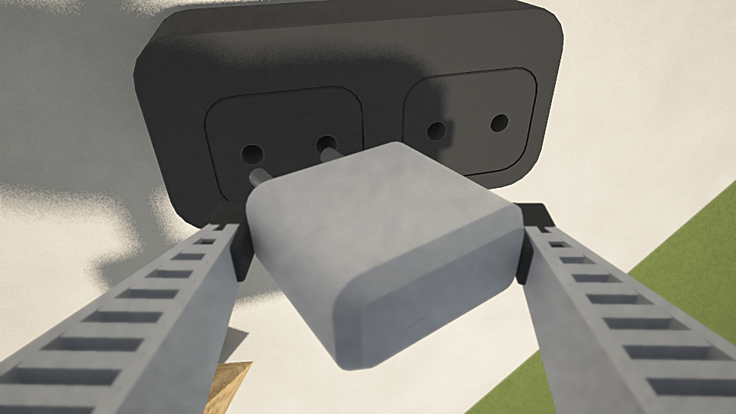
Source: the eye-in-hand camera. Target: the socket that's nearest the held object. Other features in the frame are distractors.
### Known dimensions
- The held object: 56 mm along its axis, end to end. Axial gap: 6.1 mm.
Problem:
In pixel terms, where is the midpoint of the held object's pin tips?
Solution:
(293, 164)

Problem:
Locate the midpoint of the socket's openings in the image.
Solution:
(290, 150)

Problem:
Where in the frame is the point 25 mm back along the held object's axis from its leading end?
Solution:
(346, 209)

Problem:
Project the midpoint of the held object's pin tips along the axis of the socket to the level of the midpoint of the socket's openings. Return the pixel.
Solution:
(290, 154)

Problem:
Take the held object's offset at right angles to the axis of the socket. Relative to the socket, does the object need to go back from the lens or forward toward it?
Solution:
Forward toward the lens, 1.1 mm.

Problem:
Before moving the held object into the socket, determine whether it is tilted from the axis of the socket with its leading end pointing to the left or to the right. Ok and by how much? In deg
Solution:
20° left

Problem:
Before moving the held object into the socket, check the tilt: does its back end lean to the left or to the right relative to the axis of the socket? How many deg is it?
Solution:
20° right

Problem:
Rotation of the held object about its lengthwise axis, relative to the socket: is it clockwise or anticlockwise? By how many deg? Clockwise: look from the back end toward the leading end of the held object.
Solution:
1° clockwise

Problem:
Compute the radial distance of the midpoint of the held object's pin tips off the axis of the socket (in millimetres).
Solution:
1.1
